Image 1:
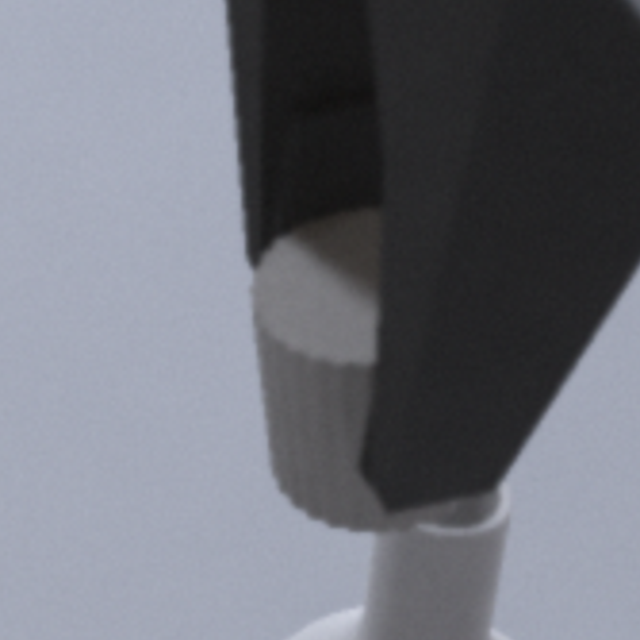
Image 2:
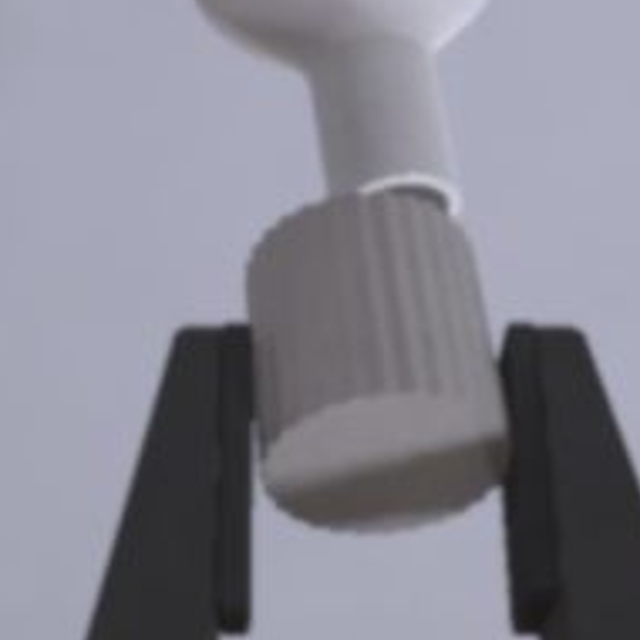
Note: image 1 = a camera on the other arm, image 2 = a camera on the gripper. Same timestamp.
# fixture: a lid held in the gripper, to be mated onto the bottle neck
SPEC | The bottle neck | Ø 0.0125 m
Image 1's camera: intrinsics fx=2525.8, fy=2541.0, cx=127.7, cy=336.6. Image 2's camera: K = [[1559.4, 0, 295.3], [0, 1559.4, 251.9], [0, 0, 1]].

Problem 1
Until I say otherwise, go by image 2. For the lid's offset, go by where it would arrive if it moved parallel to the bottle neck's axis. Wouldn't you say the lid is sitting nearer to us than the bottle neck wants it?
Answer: Yes

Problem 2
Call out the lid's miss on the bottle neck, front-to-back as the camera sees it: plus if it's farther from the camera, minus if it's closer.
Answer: -11.3 mm

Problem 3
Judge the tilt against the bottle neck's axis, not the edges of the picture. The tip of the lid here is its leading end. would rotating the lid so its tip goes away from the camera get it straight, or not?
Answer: no

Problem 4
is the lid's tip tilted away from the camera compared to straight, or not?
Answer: yes

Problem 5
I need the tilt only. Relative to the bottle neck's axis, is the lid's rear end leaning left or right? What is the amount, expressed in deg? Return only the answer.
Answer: 1° left
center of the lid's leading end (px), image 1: [379, 452]
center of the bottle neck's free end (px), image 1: [446, 492]
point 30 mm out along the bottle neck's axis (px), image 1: [487, 224]
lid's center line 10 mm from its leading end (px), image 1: [373, 369]
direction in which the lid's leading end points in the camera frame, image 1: [0.12, 0.73, 0.67]
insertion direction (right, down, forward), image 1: [-0.04, 0.80, 0.59]
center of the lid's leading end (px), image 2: [358, 270]
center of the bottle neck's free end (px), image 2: [396, 213]
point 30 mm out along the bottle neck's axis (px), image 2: [452, 515]
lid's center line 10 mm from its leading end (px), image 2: [372, 365]
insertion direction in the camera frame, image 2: [-0.13, -0.86, 0.50]
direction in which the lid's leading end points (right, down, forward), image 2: [-0.08, -0.75, 0.66]
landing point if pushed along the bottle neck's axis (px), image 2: [339, 156]
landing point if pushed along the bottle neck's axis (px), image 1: [366, 553]

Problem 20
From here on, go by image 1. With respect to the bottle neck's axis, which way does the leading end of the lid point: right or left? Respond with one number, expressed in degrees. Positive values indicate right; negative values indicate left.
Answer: +8

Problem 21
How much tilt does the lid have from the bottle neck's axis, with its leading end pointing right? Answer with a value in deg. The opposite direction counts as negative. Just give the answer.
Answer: +8

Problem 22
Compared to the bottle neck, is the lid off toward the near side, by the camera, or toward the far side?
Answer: Toward the near side, 10.2 mm.

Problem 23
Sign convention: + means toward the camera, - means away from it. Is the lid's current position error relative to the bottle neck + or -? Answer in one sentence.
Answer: The error is +.
